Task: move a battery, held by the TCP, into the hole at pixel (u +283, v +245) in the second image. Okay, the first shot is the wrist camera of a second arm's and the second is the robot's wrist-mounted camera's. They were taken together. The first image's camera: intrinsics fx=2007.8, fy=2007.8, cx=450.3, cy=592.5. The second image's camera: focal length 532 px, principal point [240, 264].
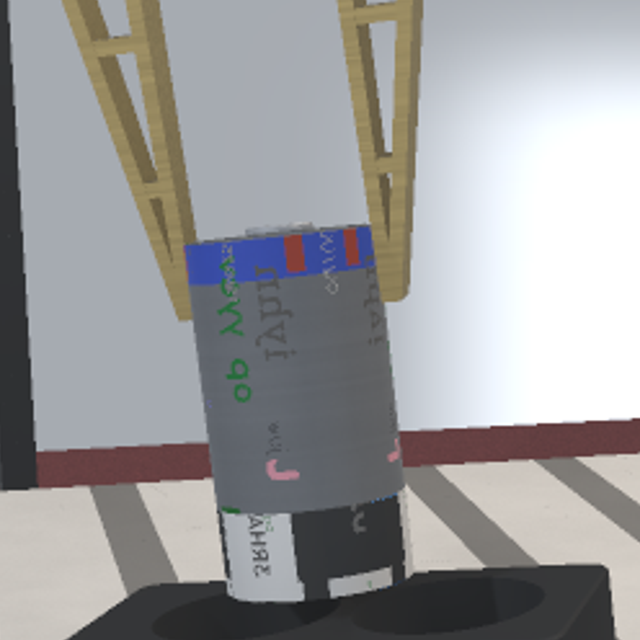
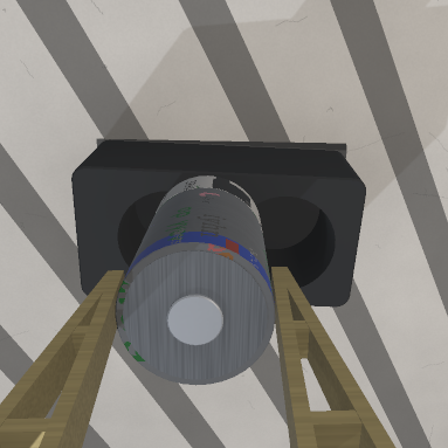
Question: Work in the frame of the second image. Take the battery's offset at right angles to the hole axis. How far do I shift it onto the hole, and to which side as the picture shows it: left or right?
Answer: 24 mm to the right

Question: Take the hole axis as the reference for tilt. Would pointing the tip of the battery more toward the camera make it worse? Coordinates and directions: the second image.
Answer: No

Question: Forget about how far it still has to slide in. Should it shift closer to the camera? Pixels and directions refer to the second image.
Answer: No

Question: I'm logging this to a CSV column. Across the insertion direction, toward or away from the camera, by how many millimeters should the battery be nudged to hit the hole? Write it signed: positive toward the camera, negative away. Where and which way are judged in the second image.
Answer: -9

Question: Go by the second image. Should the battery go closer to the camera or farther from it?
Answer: Farther
